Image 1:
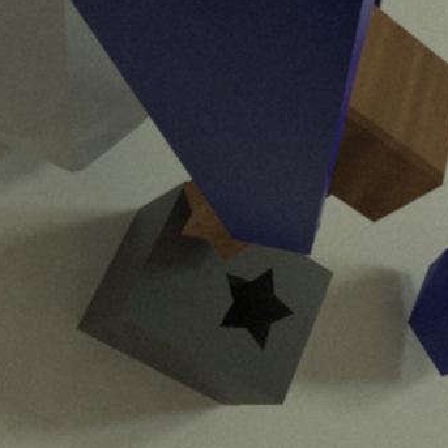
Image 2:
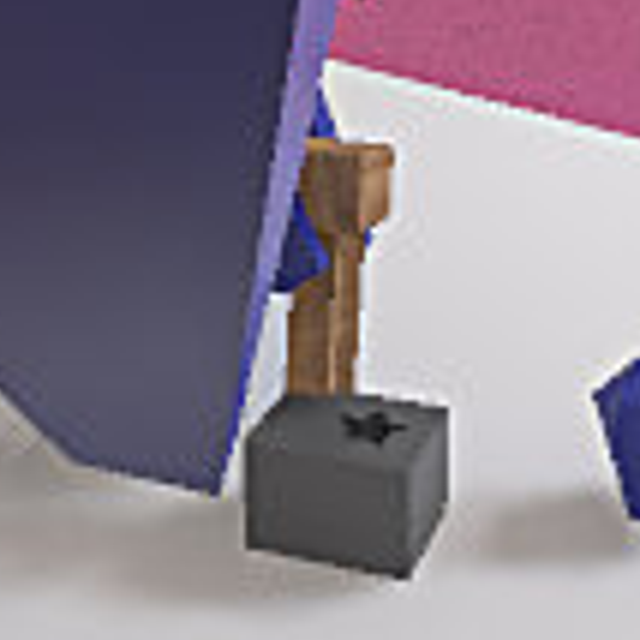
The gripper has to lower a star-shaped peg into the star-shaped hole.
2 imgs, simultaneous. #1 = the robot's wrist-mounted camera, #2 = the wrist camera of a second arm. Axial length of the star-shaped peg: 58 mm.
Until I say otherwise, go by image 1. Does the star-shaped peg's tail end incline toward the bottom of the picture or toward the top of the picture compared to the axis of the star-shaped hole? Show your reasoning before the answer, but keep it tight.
Tip at [213, 219]
50 mm back along its center line: [371, 107]
If it were straight, that would be at [353, 155]
The difference has a component of 43.2 px toward the top of the picture
At about 6.5 px/mm, that's 43.2 / 6.5 = 6.6 mm
Its tail end leans asin(6.6 / 50) = 8° that way, so its tip points toward the bottom of the picture
Answer: up
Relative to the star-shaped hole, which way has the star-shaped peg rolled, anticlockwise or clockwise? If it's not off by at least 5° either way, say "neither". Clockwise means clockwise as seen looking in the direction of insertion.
neither
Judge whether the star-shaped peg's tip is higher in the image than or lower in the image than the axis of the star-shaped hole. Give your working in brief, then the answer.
Tip at [213, 219], star-shaped hole at [255, 305]
Gap along the axis ≈ 1.7 mm
Pushed straight in, it lands at [209, 221]
Its miss has a component of 94.8 px toward the top of the picture
Scale that way ≈ 4.9 px/mm
Offset = 94.8 / 4.9 = 19.3 mm
Answer: higher
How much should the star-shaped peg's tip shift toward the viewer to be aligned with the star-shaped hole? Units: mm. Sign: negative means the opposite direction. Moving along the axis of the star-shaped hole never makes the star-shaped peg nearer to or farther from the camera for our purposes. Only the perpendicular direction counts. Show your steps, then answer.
Image 1: tip at [213, 219], star-shaped hole at [255, 305]
Image 2: tip at [316, 389], star-shaped hole at [369, 428]
Let g be the gap along the axis, d the offset away from image 1's camera, and s the offset downward in image 1
s ≈ -19.3 mm
In image 1 it looks -4.6 mm out along the axis: 0.48 g + 0.87 d + 0.1 s = -4.6
In image 2 it looks 8.9 mm out along the axis: 0.88 g + 0.22 d - 0.43 s = 8.9
Solving: g = 1.7 mm, d = -4.0 mm
Answer: -4.0
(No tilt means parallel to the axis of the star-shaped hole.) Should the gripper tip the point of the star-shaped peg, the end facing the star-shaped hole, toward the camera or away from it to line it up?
Away from it
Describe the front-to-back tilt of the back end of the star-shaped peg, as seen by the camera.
Leaning away from the camera
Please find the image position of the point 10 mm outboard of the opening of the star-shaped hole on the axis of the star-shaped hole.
[279, 300]
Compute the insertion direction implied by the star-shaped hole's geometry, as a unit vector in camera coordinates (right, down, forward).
[-0.51, 0.19, 0.84]
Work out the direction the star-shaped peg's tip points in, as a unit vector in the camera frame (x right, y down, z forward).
[-0.57, 0.35, 0.74]
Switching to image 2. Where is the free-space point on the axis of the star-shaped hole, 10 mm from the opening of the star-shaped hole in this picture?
[369, 388]
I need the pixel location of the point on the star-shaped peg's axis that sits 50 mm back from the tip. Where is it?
[329, 178]
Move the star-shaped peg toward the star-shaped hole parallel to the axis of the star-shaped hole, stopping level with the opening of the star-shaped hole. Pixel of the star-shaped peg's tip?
[316, 396]
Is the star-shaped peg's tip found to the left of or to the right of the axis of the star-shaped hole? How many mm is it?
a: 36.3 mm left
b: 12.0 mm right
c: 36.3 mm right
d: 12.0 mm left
d
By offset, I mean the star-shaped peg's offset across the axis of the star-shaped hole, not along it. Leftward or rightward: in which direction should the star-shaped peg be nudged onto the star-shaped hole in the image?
Rightward
